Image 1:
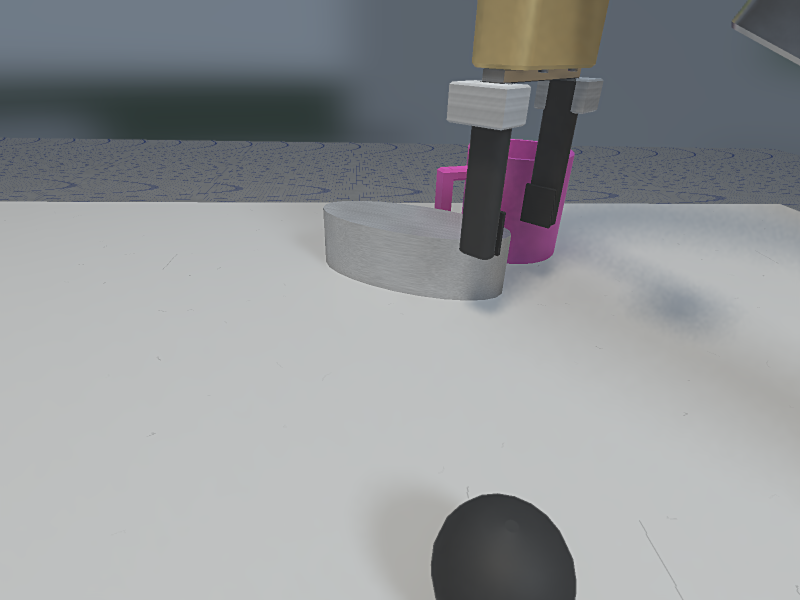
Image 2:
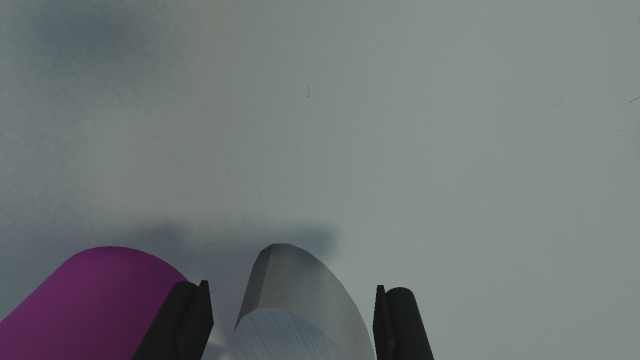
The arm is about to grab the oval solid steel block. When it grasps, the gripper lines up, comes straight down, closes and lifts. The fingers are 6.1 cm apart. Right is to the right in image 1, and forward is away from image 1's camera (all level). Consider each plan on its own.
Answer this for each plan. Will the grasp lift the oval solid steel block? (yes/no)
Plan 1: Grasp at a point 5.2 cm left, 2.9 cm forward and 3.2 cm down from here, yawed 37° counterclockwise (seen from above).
no
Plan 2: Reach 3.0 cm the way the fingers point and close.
no
